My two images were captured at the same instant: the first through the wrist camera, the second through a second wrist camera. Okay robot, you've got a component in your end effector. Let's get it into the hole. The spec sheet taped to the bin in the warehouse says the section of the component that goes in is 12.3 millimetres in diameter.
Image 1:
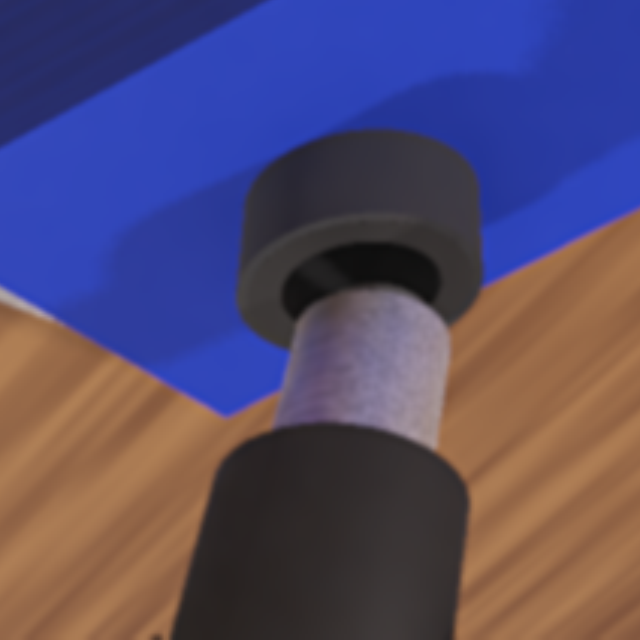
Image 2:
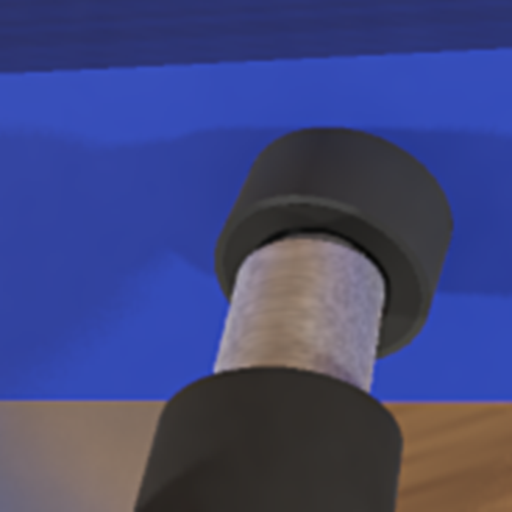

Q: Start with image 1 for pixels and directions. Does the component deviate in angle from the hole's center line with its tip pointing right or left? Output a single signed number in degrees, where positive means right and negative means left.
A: +10
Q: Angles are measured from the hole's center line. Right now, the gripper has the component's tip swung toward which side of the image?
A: Right
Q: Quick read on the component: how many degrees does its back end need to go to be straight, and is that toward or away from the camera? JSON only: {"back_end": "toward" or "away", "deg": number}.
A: {"back_end": "away", "deg": 3}
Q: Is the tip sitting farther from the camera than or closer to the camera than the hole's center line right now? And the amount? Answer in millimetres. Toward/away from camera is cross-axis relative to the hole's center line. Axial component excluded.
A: 2.7 mm farther
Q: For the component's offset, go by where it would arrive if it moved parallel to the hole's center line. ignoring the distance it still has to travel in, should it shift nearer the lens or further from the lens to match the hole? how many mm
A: nearer the lens, 2.7 mm
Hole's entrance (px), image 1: [362, 288]
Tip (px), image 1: [377, 318]
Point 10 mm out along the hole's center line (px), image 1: [359, 415]
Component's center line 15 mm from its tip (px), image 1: [339, 513]
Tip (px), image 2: [315, 265]
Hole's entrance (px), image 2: [321, 281]
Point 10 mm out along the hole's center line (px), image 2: [280, 389]
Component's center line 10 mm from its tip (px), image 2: [291, 385]
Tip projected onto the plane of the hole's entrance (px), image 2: [318, 256]
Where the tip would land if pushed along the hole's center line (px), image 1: [377, 307]
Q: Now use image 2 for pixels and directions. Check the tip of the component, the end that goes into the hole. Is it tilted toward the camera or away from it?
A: Toward the camera
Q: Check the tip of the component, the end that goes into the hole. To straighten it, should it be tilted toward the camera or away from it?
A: Away from it
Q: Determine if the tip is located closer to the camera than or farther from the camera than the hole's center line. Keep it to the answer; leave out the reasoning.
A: Closer
